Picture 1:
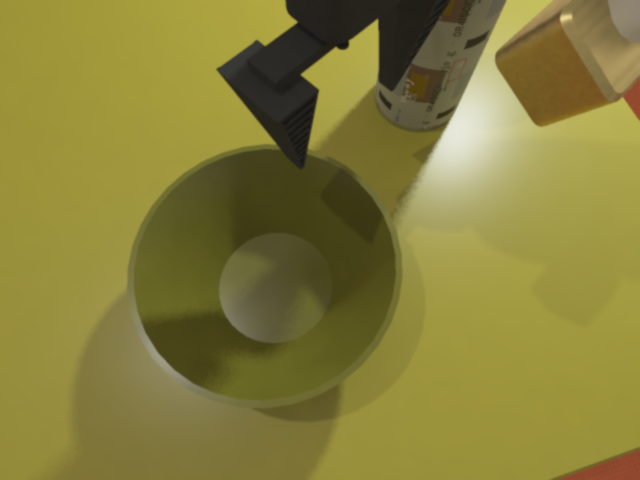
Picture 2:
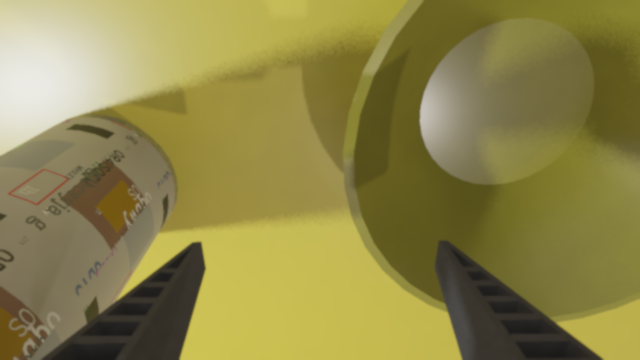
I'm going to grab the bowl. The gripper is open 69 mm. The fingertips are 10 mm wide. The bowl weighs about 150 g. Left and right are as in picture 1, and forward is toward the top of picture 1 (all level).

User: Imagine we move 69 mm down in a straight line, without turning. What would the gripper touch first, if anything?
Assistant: The bowl
